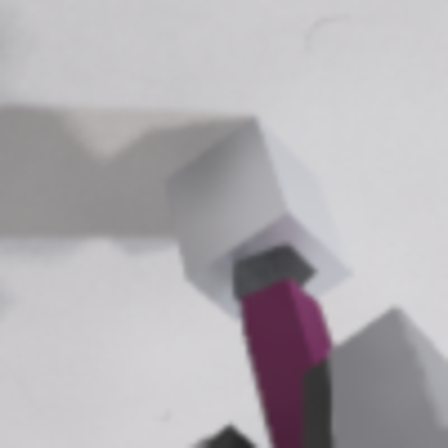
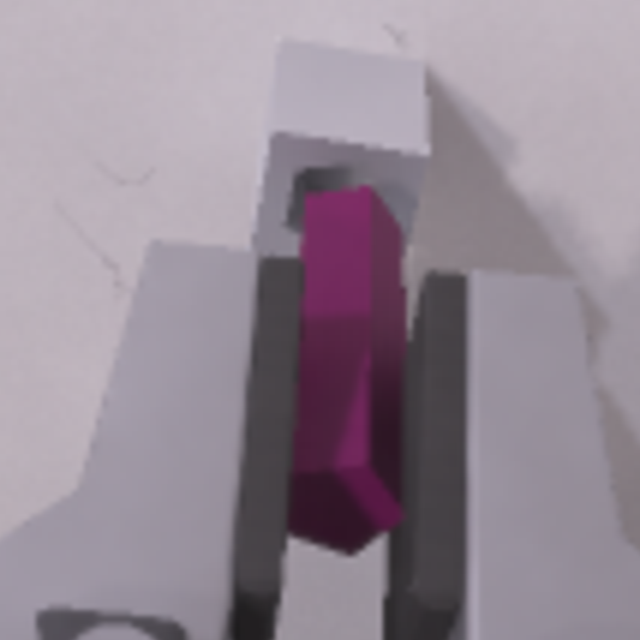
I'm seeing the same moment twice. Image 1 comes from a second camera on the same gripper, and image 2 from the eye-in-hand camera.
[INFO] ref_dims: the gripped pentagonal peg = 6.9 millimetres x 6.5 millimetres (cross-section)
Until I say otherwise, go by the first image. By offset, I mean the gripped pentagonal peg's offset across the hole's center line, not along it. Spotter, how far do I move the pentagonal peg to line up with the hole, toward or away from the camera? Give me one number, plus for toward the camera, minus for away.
+1 mm
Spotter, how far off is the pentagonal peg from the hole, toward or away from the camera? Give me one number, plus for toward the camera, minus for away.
-1 mm
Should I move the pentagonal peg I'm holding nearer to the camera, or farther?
I should move it nearer.
